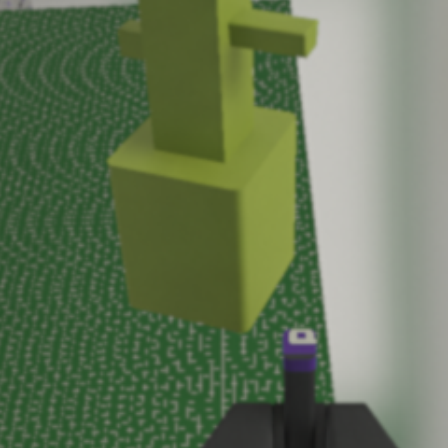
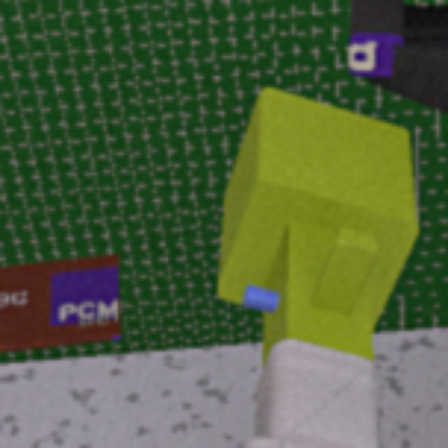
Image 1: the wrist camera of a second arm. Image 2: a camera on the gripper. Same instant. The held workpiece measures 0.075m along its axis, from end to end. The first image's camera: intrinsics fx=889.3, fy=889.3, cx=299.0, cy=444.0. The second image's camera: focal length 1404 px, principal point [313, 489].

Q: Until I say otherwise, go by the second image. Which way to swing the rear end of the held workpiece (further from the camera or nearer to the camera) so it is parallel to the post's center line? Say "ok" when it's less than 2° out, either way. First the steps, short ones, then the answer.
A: Leading end at [315, 164]
30 mm back along its center line: [316, 343]
If it were straight, that would be at [300, 347]
The difference has a component of 4.6 px nearer to the camera
At about 8.57 px/mm, that's 4.6 / 8.57 = 0.5 mm
Its rear end leans asin(0.5 / 30) = 1° that way, so its leading end points further from the camera
So: ok

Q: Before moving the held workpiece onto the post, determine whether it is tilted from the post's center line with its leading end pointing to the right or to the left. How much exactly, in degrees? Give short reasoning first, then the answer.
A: Leading end at [315, 164]
30 mm back along its center line: [316, 343]
If it were straight, that would be at [300, 347]
The difference has a component of 15.4 px to the right
At about 11.15 px/mm, that's 15.4 / 11.15 = 1.4 mm
Its rear end leans asin(1.4 / 30) = 3° that way, so its leading end points to the left
So: left, 3°

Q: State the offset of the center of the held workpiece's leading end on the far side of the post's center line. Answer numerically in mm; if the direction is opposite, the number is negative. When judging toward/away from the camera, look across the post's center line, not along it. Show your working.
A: The second image: leading end at [315, 164], post at [375, 59]
The first image: leading end at [214, 280], post at [299, 343]
Let g be the gap along the axis, d the offset away from the second image's camera, and s the offset to the right in the second image
s ≈ -5.6 mm
In the second image it looks 10.7 mm out along the axis: 0.48 g + 0.88 d + 0.03 s = 10.7
In the first image it looks 7.3 mm out along the axis: 0.79 g + 0.02 d - 0.61 s = 7.3
Solving: g = 4.7 mm, d = 9.8 mm
So: 9.8

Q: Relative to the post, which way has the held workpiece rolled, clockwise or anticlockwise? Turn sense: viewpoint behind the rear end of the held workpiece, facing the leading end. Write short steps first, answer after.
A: Across its leading end, its midline runs from [241, 143] to [387, 186]
Matched to the post, that would run from [238, 165] to [392, 164]
So it's rolled about 19° clockwise
So: clockwise

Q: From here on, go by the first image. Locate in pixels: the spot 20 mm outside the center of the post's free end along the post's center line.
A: [299, 181]

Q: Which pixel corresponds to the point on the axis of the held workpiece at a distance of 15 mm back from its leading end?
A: [206, 160]

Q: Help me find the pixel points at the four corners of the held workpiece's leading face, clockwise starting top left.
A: [186, 230], [296, 254], [247, 336], [126, 307]

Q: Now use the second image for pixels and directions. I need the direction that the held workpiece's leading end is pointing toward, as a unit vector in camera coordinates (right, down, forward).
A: [0.00, -0.70, 0.71]

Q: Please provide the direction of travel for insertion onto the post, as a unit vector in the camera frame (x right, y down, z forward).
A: [0.04, -0.71, 0.70]

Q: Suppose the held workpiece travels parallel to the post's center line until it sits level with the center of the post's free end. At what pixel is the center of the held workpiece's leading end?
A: [317, 141]

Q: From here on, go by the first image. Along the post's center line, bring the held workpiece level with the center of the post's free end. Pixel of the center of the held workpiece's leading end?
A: [217, 312]

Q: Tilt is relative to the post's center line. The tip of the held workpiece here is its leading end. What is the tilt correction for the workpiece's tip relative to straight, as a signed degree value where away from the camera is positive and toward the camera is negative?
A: -3°

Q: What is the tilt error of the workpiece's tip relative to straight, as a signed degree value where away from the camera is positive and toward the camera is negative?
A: +3°
